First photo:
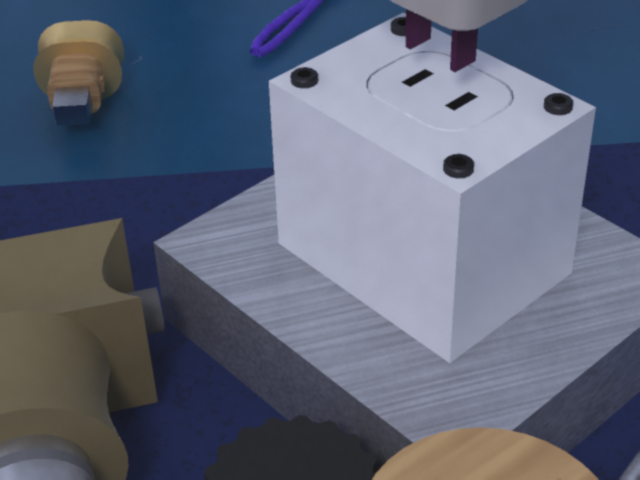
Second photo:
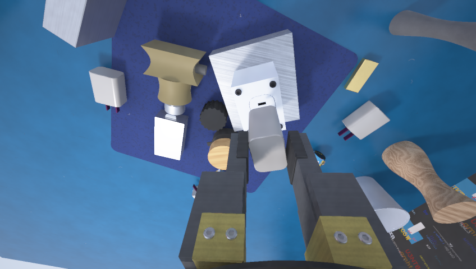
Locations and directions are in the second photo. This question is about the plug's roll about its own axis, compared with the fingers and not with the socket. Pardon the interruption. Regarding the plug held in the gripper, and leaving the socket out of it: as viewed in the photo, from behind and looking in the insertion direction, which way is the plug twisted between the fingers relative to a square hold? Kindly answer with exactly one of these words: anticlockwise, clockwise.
anticlockwise

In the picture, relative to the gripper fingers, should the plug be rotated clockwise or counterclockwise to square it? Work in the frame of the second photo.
It should be rotated clockwise.
